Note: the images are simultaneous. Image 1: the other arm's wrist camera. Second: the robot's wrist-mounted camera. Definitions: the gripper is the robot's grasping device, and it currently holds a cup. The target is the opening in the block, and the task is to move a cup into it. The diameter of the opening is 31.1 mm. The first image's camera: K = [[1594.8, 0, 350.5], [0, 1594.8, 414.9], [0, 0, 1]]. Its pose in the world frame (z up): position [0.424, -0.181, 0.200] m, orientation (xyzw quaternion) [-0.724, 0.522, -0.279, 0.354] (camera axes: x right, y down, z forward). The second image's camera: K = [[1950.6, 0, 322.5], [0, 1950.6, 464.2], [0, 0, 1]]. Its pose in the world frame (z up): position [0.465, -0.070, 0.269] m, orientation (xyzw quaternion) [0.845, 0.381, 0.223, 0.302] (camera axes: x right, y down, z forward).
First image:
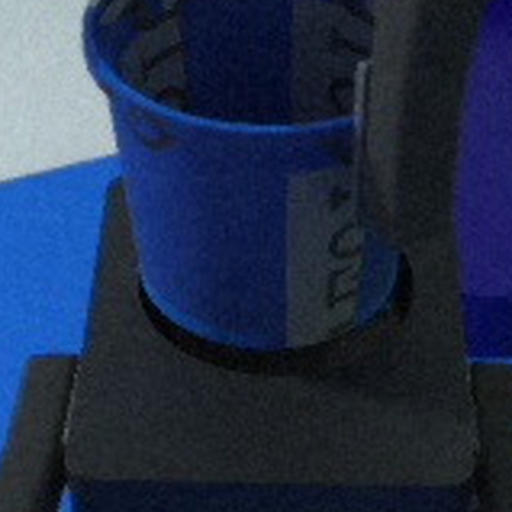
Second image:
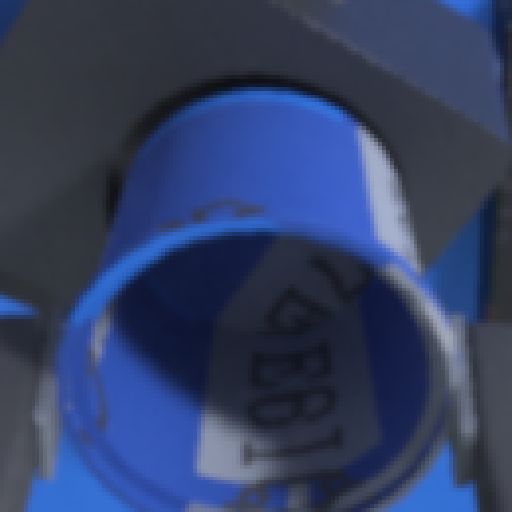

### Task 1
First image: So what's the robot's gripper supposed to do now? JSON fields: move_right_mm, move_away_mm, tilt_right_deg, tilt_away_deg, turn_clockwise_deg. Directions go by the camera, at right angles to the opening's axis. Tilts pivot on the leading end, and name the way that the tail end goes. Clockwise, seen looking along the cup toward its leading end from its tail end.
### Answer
{"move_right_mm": 0.9, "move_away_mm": -0.3, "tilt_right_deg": 0, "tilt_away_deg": 0, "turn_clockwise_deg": 0}
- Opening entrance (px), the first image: (276, 279)
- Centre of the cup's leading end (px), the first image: (268, 260)
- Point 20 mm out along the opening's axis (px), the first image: (278, 133)
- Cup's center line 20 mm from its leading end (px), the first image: (268, 111)
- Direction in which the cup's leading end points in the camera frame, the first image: [-0.03, 0.70, 0.72]
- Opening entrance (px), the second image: (255, 209)
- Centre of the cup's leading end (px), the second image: (262, 217)
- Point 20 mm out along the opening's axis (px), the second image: (252, 319)
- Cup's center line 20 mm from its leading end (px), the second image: (260, 327)
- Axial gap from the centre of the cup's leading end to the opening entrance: 2.5 mm
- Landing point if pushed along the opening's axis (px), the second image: (263, 204)
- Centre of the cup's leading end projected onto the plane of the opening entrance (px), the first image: (268, 277)
